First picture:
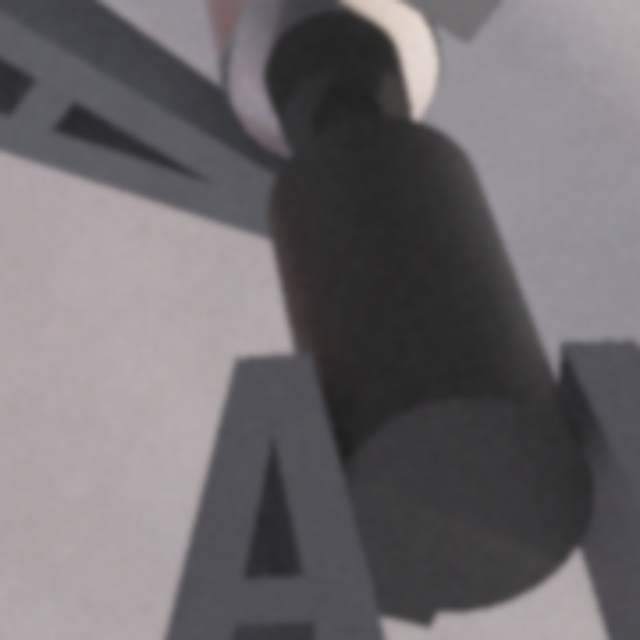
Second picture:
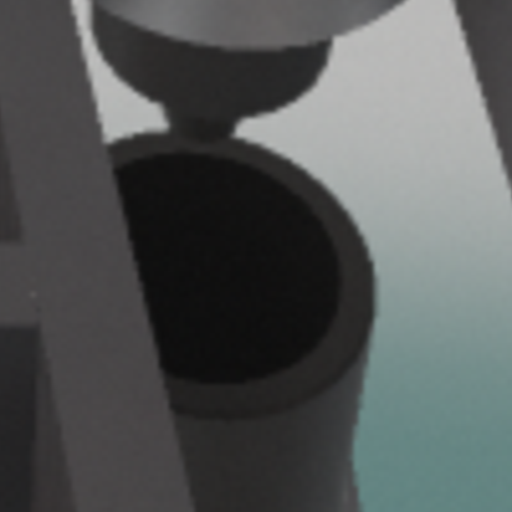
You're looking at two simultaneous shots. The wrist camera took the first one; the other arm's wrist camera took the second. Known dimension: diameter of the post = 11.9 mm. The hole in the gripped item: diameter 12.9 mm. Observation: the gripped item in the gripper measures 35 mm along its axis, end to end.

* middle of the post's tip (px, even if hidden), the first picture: [358, 155]
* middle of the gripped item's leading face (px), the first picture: [374, 208]
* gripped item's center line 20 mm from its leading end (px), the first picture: [420, 365]
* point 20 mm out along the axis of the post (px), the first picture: [401, 295]
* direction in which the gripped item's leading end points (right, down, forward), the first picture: [-0.06, -0.40, 0.92]
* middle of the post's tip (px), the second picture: [201, 111]
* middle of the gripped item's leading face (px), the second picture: [201, 264]
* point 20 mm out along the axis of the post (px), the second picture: [171, 394]
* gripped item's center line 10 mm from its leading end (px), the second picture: [184, 400]
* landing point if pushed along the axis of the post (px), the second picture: [216, 124]
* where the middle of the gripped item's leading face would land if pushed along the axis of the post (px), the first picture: [355, 146]
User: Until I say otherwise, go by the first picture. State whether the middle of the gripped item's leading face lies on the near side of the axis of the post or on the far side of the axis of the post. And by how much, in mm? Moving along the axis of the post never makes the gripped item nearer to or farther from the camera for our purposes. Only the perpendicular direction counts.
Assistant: 1 mm to the near side
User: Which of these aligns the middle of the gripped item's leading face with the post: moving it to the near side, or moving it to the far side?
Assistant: far side
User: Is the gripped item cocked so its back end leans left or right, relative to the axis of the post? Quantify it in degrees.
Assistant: 0°
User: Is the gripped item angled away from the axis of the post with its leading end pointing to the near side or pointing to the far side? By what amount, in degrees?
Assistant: 1° to the near side
